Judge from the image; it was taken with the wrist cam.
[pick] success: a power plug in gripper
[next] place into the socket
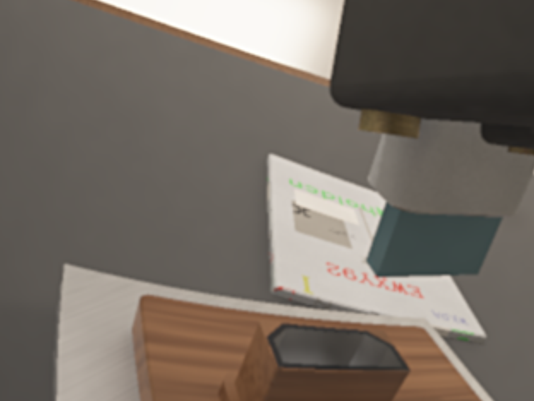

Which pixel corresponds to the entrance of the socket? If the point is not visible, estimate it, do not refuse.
(337,348)

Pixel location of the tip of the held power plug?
(419,264)

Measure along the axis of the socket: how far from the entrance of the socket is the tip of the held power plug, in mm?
14 mm

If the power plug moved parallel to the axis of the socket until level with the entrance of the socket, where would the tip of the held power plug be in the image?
(387,324)

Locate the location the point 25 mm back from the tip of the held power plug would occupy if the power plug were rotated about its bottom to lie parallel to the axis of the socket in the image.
(481,145)

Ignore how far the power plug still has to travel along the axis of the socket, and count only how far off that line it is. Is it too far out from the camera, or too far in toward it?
Too far out from the camera, 15 mm.

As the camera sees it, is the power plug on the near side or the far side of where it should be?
the far side

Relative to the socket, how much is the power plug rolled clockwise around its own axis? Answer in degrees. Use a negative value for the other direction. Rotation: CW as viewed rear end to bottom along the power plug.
0

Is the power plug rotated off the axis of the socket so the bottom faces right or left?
right

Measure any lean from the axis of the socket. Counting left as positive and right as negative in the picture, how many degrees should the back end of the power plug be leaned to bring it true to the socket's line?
-6°

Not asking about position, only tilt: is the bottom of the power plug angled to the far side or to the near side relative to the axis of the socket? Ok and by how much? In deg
far side, 6°

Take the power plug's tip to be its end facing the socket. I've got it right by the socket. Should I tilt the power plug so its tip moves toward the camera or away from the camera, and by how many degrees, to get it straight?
Tip toward the camera, 6°
